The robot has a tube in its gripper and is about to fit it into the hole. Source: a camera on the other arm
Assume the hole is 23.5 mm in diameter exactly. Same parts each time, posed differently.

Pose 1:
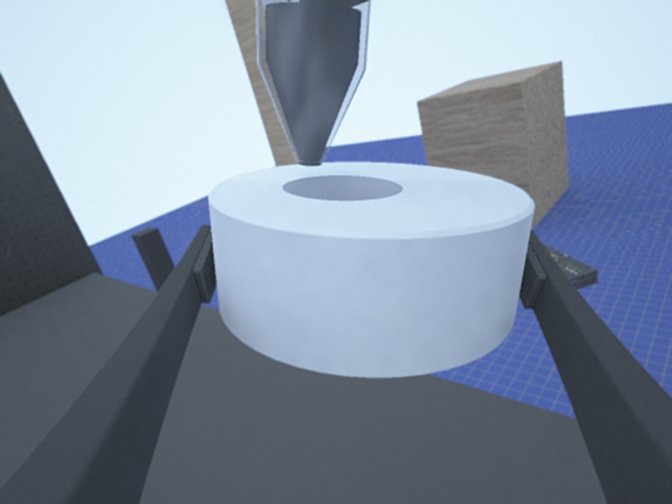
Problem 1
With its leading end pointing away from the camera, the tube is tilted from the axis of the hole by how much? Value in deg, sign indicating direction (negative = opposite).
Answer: 3
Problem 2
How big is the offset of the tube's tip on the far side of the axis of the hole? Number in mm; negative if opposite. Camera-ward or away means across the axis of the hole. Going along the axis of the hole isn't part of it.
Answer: 3.9
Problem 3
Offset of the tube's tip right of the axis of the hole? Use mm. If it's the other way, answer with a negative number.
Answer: -6.5
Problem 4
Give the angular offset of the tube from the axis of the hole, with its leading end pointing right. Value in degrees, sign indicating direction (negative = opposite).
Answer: -2
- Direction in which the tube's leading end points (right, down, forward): [-0.05, 0.92, 0.39]

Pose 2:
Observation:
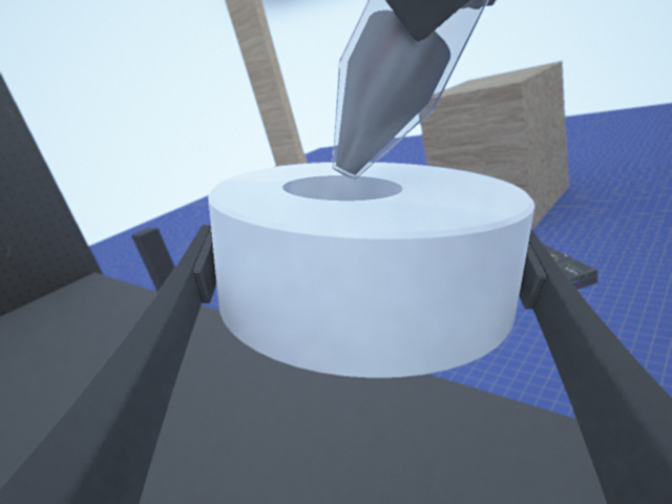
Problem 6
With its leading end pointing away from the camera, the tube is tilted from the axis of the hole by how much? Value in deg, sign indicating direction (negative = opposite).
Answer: -17
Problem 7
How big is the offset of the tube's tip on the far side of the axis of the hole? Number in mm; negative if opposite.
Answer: -2.1
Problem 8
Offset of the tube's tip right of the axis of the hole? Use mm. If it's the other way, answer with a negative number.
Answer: 0.2
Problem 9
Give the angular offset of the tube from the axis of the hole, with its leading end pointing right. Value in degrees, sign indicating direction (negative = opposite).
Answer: -25
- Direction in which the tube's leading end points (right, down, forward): [-0.44, 0.90, 0.06]

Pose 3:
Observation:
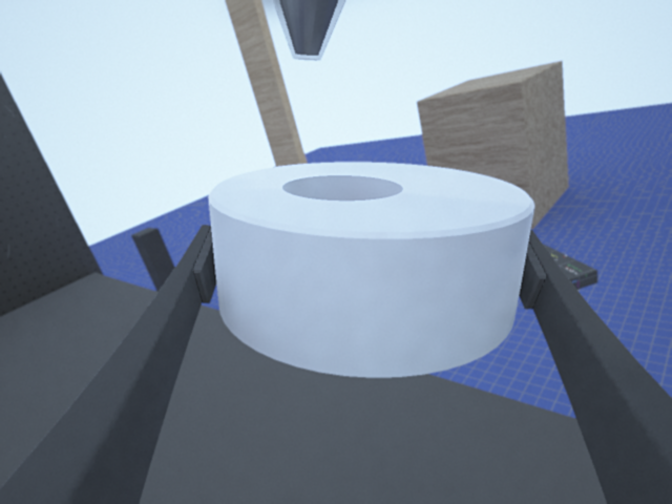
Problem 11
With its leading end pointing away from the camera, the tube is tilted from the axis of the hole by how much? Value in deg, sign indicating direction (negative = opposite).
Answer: 0
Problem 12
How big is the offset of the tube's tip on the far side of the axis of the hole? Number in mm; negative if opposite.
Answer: 1.3
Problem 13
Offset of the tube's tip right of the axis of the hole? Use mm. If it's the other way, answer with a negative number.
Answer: -6.7
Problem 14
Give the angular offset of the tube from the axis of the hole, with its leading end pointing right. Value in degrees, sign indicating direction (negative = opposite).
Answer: -3
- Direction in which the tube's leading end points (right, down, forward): [-0.05, 0.94, 0.35]
